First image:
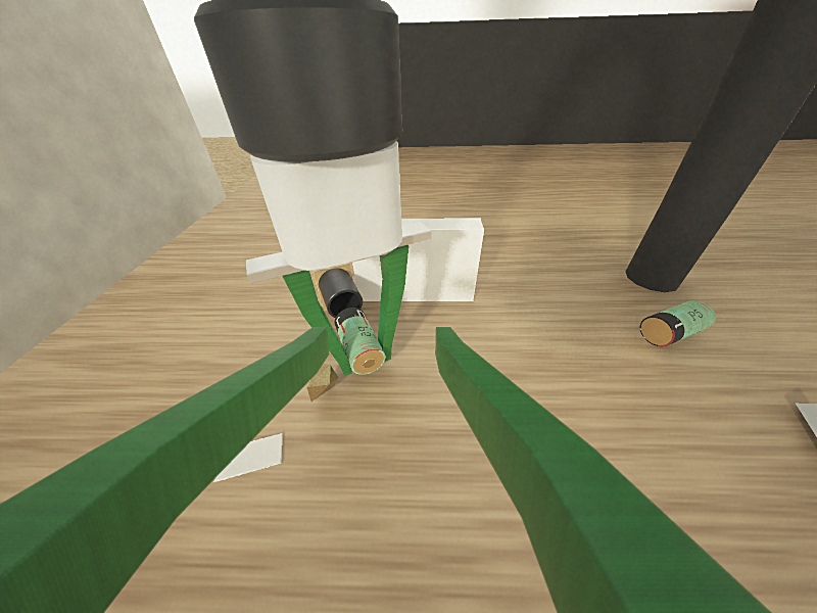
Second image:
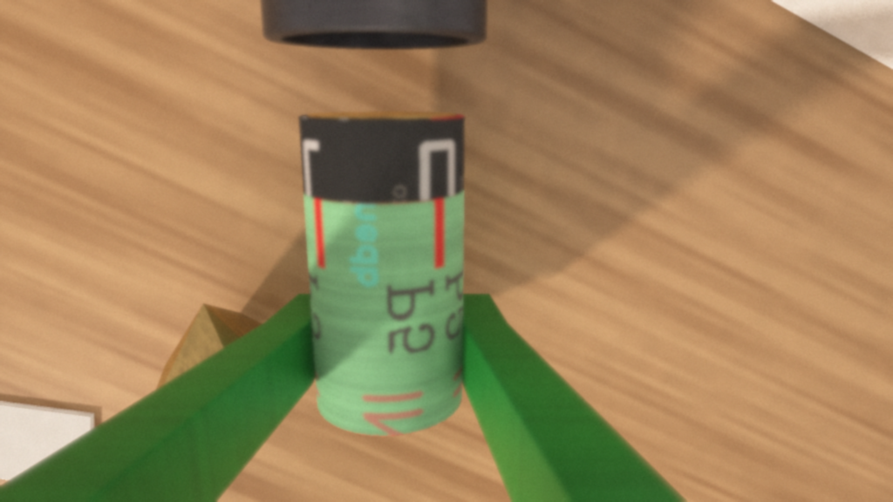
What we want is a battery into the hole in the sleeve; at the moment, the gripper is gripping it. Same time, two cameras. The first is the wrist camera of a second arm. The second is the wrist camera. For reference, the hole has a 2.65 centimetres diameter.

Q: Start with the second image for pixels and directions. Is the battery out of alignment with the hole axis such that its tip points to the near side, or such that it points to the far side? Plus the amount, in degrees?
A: 0°
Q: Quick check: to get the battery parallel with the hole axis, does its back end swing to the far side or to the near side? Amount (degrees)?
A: 0°
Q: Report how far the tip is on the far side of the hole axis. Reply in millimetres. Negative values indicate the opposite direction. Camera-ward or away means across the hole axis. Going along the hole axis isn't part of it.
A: 8
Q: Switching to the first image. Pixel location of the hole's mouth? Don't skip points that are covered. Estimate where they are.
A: (345, 305)
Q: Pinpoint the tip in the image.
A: (349, 319)
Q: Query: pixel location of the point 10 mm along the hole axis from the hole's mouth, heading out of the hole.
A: (348, 312)
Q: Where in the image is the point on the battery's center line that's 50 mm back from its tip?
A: (368, 362)
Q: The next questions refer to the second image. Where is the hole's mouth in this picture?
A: (377, 41)
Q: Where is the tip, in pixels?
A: (382, 113)
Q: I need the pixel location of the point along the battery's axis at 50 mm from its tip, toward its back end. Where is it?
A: (390, 397)
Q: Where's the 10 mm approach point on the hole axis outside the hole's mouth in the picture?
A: (379, 114)
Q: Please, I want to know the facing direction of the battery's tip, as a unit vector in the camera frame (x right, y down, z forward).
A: [0.00, -0.96, -0.27]
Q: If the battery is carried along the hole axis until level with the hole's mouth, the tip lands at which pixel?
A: (380, 46)
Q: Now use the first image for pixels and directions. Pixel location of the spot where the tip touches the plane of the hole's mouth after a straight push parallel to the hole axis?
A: (346, 312)
